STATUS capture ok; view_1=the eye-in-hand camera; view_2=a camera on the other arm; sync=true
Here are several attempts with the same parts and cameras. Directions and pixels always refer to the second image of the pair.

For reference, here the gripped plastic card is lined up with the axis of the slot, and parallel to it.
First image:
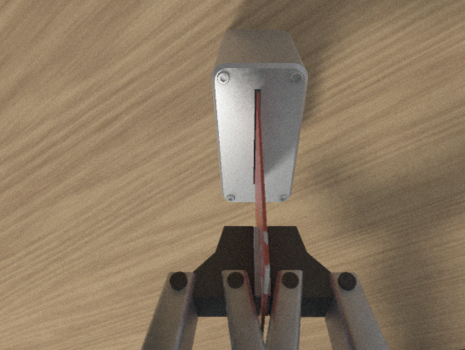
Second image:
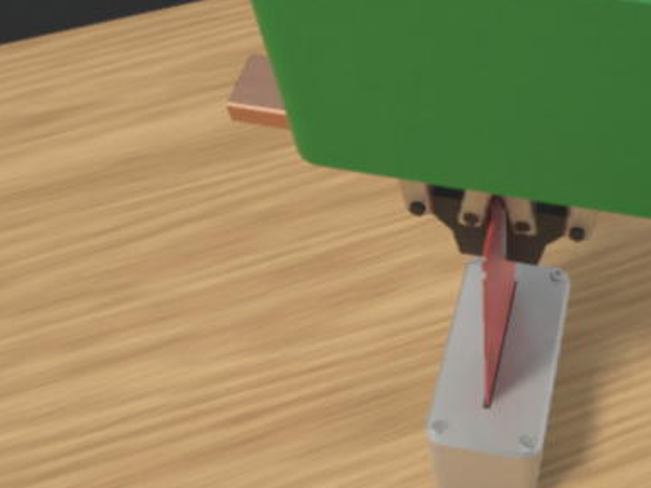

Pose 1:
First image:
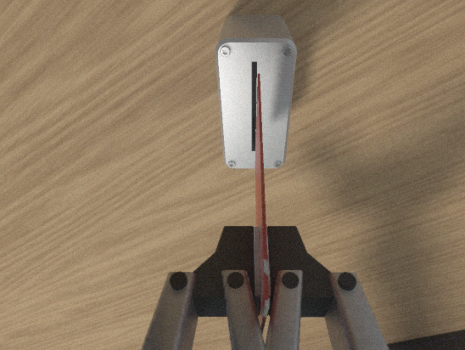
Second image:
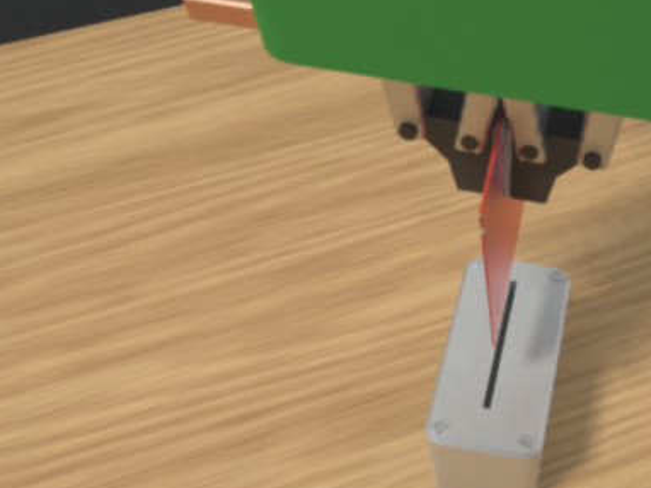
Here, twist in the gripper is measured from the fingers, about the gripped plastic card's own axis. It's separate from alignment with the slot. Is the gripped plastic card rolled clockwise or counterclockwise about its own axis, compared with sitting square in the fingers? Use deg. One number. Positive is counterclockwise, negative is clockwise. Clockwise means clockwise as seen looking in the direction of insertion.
0
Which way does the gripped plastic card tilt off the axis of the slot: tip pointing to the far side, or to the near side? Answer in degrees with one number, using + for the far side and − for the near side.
+10
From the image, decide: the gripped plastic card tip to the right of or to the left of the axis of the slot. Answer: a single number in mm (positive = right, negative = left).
+2
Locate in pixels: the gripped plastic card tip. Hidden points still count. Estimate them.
x=509, y=273
